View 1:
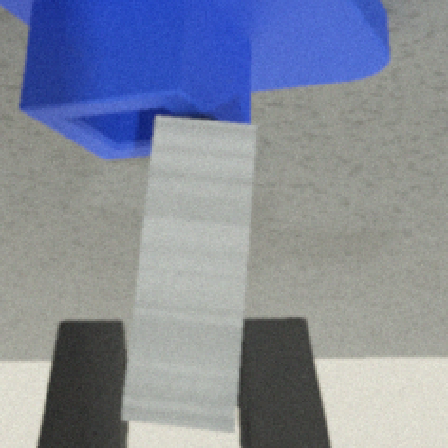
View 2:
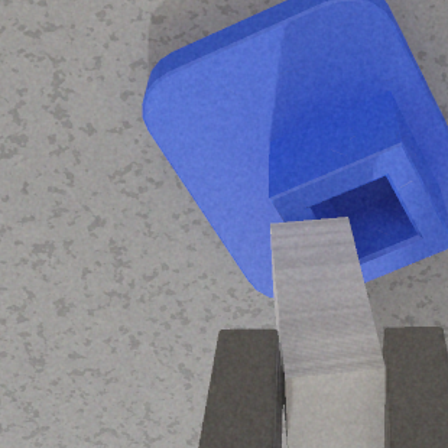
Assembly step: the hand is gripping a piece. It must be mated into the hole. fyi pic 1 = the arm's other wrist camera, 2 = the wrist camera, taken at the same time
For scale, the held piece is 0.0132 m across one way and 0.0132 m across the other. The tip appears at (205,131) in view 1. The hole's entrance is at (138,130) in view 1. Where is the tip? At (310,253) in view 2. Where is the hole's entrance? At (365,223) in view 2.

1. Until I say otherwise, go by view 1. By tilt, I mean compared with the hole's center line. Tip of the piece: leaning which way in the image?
Right

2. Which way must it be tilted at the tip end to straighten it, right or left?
left

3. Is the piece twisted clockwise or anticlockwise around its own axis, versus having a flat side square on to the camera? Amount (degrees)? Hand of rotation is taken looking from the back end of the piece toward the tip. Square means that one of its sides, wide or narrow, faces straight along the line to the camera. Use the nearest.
1 degree anticlockwise

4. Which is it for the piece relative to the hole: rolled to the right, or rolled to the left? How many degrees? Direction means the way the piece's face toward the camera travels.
24 degrees right

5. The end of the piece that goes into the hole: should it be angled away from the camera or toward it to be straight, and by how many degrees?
Away from the camera, 6°

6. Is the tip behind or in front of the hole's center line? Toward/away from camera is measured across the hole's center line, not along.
In front

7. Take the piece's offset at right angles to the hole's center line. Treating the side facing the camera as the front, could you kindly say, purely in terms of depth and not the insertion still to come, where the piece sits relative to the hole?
In front of it
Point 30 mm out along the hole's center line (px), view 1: (122,362)
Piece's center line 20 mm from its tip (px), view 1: (191,287)
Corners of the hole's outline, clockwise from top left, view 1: (70,119), (161,109), (204,140), (117,148)
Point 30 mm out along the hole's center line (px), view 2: (386,366)
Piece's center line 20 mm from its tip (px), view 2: (323,334)
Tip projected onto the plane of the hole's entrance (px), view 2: (310,248)
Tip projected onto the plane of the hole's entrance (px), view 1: (206,122)

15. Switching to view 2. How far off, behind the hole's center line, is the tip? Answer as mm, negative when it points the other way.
4.0
